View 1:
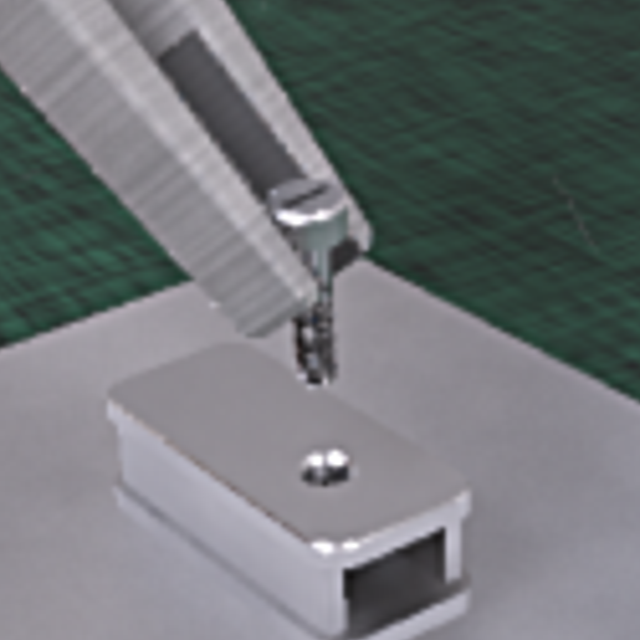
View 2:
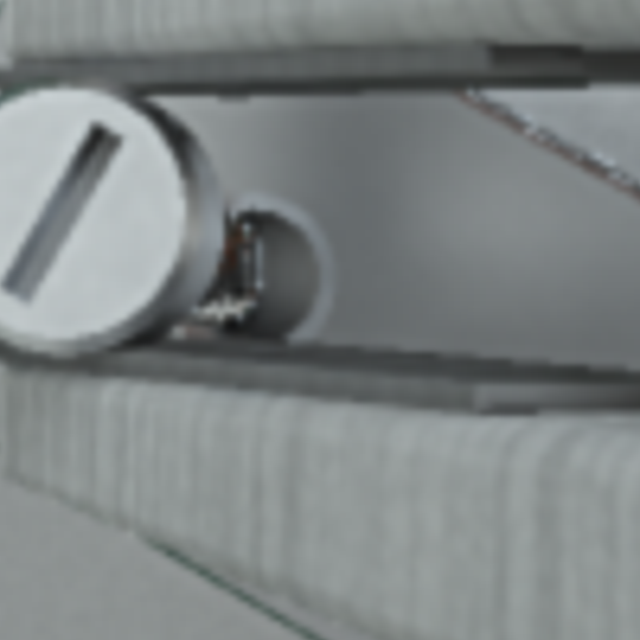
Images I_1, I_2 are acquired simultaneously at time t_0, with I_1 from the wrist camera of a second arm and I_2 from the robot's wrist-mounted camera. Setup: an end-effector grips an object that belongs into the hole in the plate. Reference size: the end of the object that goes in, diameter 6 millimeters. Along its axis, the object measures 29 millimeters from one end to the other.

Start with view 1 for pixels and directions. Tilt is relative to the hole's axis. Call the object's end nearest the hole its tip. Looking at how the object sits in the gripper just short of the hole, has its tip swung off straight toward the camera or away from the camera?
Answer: Its tip has swung 6° away from the camera.

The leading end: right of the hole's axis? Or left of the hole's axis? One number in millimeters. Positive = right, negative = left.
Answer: -0.7

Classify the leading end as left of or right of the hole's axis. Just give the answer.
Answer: Left
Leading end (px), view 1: (316, 375)
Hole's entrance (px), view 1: (326, 469)
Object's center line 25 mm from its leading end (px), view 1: (307, 224)
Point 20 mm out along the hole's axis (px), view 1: (320, 350)
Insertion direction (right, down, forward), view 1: [0.09, 0.84, 0.54]
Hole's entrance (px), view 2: (250, 278)
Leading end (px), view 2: (205, 267)
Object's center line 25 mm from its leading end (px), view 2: (85, 222)
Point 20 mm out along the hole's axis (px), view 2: (183, 286)
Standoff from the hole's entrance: 16.3 mm
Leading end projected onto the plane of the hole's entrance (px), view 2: (258, 261)
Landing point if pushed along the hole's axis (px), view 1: (321, 471)

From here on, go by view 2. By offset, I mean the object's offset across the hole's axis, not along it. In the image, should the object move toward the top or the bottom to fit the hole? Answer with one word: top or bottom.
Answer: bottom

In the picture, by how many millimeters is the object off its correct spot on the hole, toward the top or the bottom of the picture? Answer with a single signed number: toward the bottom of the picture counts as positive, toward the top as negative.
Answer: -0.9 mm
